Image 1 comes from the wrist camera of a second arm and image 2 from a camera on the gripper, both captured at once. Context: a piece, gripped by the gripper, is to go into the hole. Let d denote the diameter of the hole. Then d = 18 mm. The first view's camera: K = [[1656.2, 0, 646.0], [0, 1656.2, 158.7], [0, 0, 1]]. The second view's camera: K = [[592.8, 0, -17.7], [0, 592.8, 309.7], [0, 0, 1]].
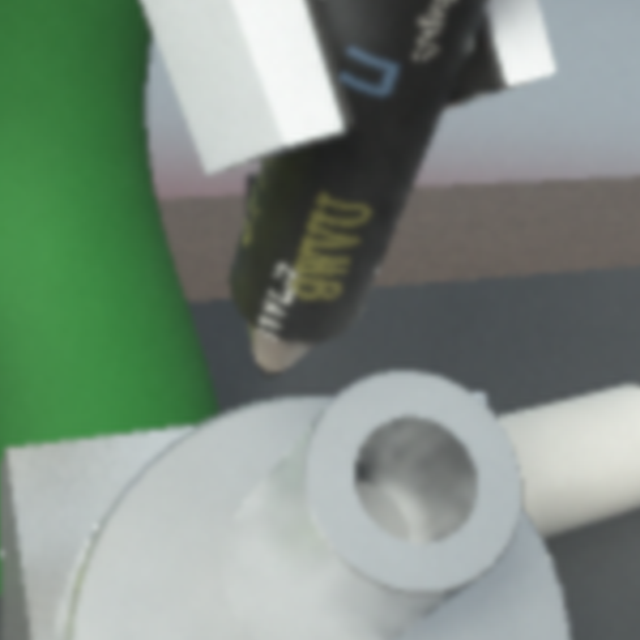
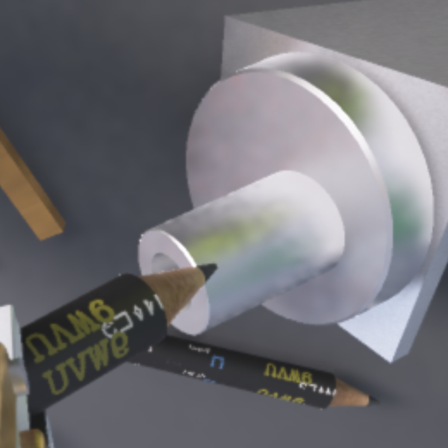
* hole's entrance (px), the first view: (417, 478)
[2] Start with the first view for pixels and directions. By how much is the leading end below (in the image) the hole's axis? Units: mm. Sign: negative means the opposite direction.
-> -10.9
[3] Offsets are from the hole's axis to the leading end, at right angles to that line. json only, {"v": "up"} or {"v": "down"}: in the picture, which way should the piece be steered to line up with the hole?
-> {"v": "down"}
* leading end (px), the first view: (267, 375)
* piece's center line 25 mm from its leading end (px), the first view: (301, 276)
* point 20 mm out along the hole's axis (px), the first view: (470, 429)
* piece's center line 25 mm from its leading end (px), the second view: (132, 312)
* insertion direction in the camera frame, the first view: [-0.45, 0.46, 0.76]
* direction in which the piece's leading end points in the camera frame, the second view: [0.85, -0.43, 0.31]
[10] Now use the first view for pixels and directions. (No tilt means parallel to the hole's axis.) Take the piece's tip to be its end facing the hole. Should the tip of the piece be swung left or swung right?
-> It should be swung left.
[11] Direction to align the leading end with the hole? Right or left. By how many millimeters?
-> right, 22.3 mm
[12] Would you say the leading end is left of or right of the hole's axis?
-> left
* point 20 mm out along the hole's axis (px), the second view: (107, 312)
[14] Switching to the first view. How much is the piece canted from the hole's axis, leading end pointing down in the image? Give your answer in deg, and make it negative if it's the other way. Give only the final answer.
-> +6.8
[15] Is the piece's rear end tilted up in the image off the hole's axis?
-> yes
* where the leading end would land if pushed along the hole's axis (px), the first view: (266, 375)
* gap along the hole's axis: 0.3 mm
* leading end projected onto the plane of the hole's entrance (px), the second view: (215, 265)
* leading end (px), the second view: (214, 266)
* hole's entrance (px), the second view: (170, 283)
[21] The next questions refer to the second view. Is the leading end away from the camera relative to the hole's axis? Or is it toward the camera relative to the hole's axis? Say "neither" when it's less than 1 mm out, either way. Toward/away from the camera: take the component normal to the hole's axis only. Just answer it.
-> toward
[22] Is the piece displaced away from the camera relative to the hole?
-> No
